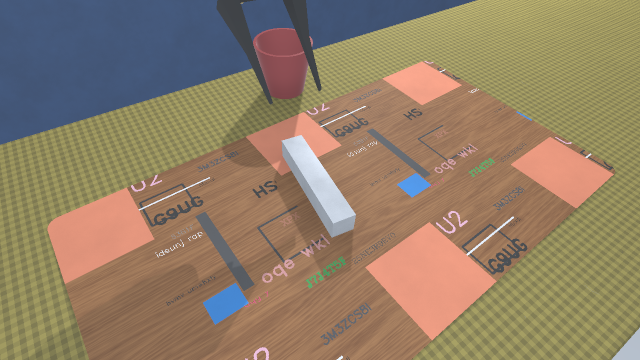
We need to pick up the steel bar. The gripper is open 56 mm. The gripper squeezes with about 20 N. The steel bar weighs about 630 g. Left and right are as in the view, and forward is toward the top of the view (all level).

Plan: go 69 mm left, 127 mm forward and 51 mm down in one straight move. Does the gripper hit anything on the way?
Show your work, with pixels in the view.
Path of the gripper's tip: [296, 97] to [251, 72]
Height above the table: 78 mm to 27 mm
After 69 mm, a finger hits the cup at [289, 56].
Answer: Yes.
